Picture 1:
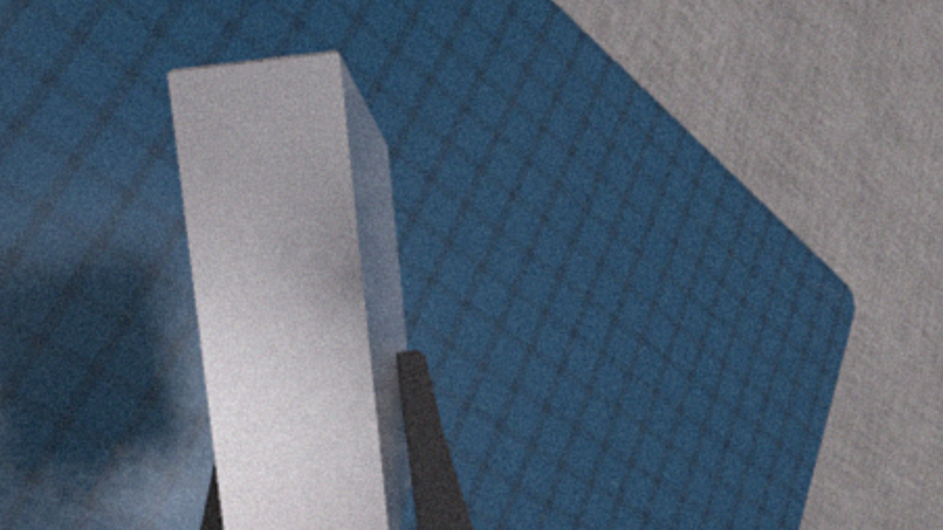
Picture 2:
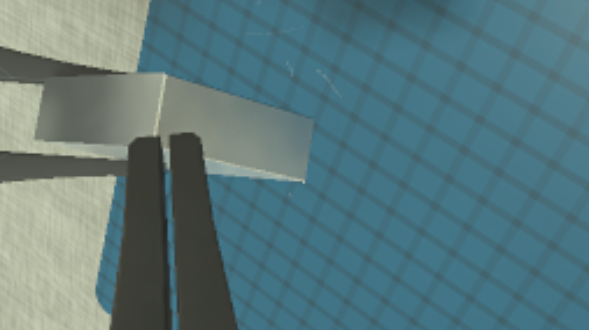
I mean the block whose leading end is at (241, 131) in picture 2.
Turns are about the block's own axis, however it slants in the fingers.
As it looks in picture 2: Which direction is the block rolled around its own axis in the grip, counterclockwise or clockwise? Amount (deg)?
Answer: clockwise, 7°
